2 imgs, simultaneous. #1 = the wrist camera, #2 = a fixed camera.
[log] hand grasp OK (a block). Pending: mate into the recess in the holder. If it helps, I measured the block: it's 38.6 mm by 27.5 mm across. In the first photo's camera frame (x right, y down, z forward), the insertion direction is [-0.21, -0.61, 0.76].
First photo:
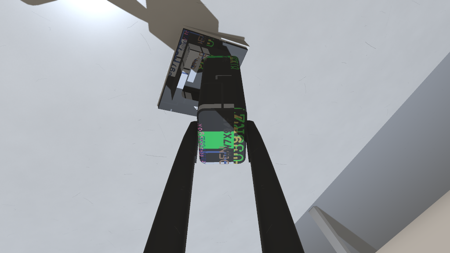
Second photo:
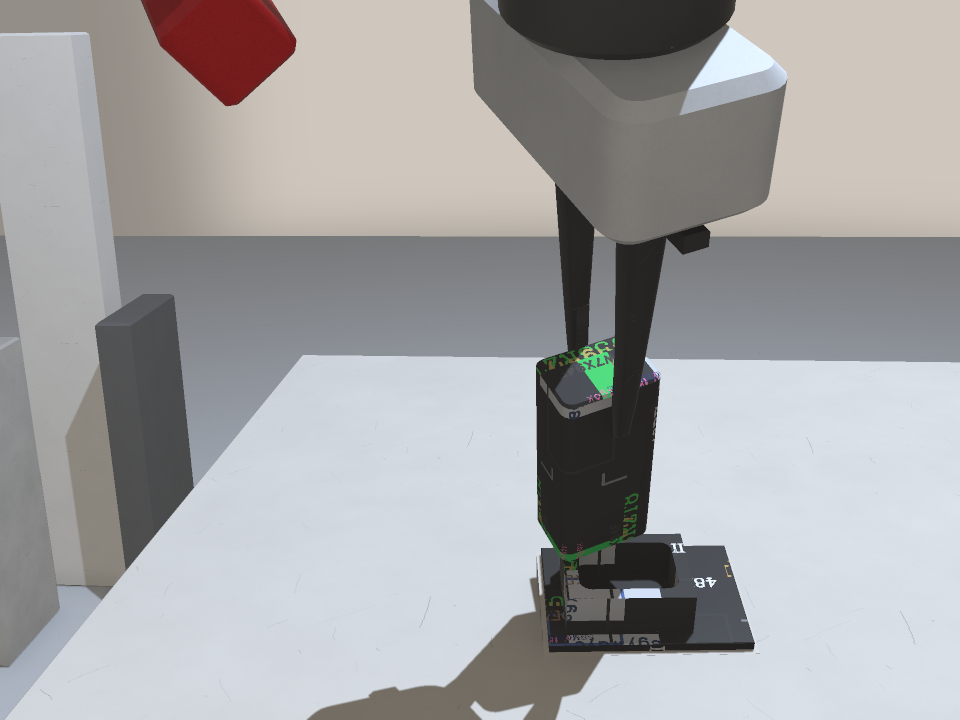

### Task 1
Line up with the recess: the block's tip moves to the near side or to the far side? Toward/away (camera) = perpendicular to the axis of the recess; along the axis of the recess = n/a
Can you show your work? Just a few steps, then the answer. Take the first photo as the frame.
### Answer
The first photo: tip at x=221, y=78, recess at x=202, y=81
The second photo: tip at x=591, y=524, recess at x=626, y=565
Let g be the gap along the axis, d the offset away from the first photo's camera, and s the offset to the right in the first photo
s ≈ 15.7 mm
In the first photo it looks 1.9 mm out along the axis: 0.51 g + 0.86 d - 0.05 s = 1.9
In the second photo it looks 14.9 mm out along the axis: 0.77 g + 0.47 d + 0.43 s = 14.9
Solving: g = 13.6 mm, d = -4.9 mm
Final answer: Far side
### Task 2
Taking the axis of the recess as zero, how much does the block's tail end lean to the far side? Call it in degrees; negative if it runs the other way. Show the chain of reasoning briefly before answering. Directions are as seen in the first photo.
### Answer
Tip at x=221, y=78
50 mm back along its center line: x=221, y=108
If it were straight, that would be at x=236, y=114
The difference has a component of 9.3 px to the near side
At about 1.17 px/mm, that's 9.3 / 1.17 = 7.9 mm
Its tail end leans asin(7.9 / 50) = 9° that way, so its tip points to the far side
Final answer: -9
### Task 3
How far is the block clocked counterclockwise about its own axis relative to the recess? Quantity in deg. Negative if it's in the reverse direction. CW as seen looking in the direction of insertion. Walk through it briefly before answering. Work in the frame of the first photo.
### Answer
Across its tip, its midline runs from x=205, y=78 to x=237, y=78
Matched to the recess, that would run from x=206, y=73 to x=236, y=83
So it's rolled about 22° counterclockwise
Final answer: 22
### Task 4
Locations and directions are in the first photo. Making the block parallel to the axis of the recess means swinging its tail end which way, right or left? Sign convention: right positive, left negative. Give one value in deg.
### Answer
9
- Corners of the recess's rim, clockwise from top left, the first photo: x=194, y=56, x=226, y=65, x=210, y=103, x=179, y=97
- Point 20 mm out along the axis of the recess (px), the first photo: x=206, y=94
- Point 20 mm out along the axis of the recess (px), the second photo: x=628, y=525
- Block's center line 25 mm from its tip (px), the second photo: x=593, y=483
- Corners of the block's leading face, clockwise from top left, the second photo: x=537, y=516, x=616, y=488, x=646, y=532, x=564, y=562
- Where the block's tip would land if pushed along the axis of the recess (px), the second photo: x=590, y=550
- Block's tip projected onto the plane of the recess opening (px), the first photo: x=218, y=70
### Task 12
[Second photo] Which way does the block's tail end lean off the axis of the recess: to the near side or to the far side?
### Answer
Near side
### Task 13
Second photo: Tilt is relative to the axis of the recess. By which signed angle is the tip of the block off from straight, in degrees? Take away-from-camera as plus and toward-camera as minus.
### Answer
+13°
